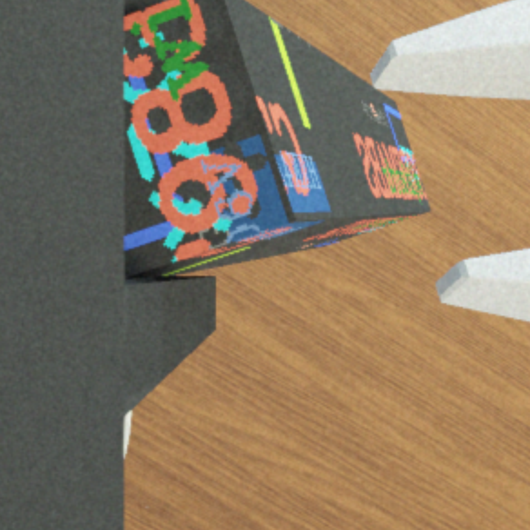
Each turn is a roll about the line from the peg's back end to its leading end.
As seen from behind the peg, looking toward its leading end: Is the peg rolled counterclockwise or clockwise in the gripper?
Counterclockwise
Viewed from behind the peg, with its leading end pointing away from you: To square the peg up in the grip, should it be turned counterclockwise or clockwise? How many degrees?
Clockwise, 18 degrees
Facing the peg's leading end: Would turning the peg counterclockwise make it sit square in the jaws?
Yes
